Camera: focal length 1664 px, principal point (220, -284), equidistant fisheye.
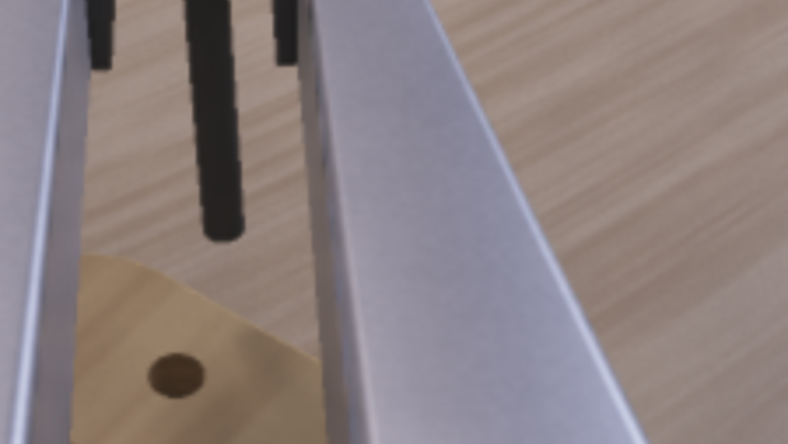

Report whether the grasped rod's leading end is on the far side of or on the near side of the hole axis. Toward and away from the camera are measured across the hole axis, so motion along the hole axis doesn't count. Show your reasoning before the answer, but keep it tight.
Leading end at (224, 231), hole at (176, 375)
Gap along the axis ≈ 11.4 mm
Pushed straight in, it lands at (226, 306)
Its miss has a component of 67.4 px to the far side
Scale that way ≈ 7.73 px/mm
Offset = 67.4 / 7.73 = 8.7 mm
Answer: far side
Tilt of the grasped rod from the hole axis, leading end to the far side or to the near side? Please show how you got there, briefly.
If it were straight, the grasped rod would be seen about 42° from end-on
It's seen about 47° from end-on
Its top leans 47 - 42 = 5° to the far side, so its leading end points to the near side
Answer: near side
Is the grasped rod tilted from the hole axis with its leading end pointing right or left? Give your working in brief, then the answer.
Leading end at (224, 231)
20 mm back along its center line: (211, 68)
If it were straight, that would be at (219, 79)
The difference has a component of 7.5 px left
At about 11.29 px/mm, that's 7.5 / 11.29 = 0.7 mm
Its top leans asin(0.7 / 20) = 2° that way, so its leading end points right
Answer: right
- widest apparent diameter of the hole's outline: 58 px
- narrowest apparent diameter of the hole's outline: 45 px
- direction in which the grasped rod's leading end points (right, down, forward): [0.06, 0.90, 0.43]
